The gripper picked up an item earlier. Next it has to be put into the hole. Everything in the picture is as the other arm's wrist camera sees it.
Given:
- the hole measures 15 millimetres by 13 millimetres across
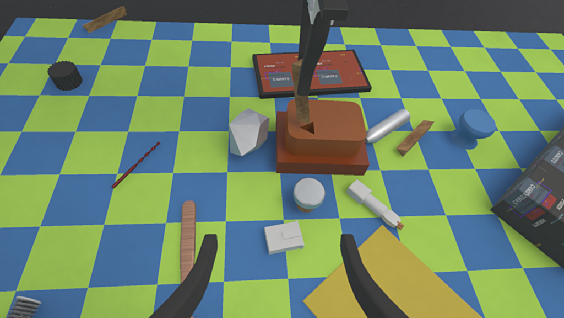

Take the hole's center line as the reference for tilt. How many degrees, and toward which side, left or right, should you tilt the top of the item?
11.4 degrees, right

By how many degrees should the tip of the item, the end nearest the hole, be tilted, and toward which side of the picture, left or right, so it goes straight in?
11.4° to the left

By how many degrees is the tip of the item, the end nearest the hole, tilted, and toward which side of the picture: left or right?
11.4° to the right

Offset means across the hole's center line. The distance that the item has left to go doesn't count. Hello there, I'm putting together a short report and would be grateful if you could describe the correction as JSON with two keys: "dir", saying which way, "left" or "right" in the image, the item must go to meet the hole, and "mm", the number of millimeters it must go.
{"dir": "right", "mm": 5}

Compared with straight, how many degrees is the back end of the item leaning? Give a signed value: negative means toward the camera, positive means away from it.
+3.7°

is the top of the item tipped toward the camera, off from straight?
no

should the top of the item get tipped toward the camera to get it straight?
yes
